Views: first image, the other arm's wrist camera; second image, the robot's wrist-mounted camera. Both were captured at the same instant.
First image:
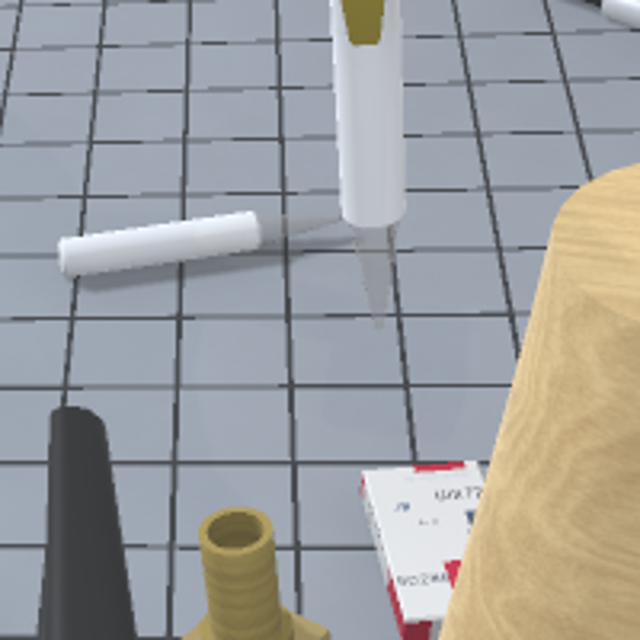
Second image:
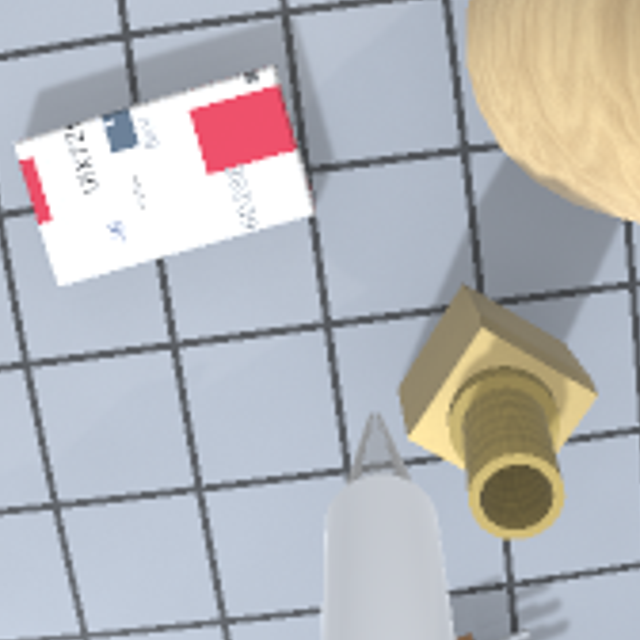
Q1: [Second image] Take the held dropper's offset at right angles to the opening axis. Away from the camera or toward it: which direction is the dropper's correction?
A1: Away from the camera.
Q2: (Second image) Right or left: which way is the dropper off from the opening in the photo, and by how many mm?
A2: Left, 16 mm
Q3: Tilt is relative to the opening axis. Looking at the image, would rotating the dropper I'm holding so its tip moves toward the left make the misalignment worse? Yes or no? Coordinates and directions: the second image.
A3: Yes
